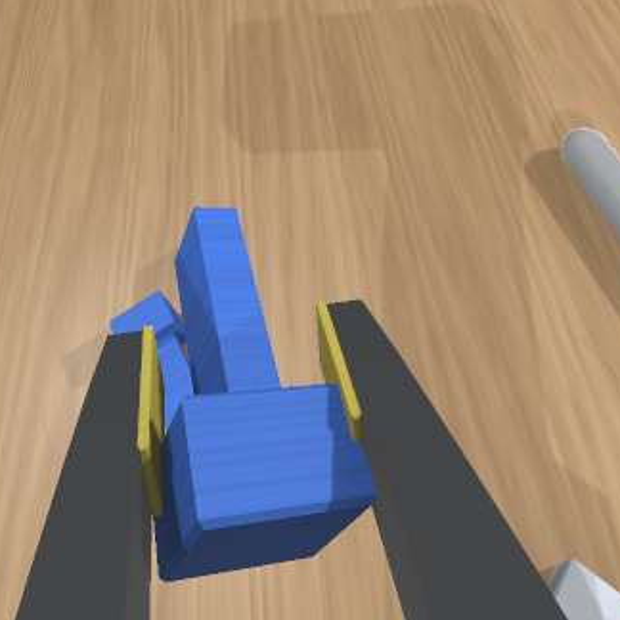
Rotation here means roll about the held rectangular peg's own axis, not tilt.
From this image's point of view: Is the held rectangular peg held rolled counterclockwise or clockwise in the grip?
clockwise
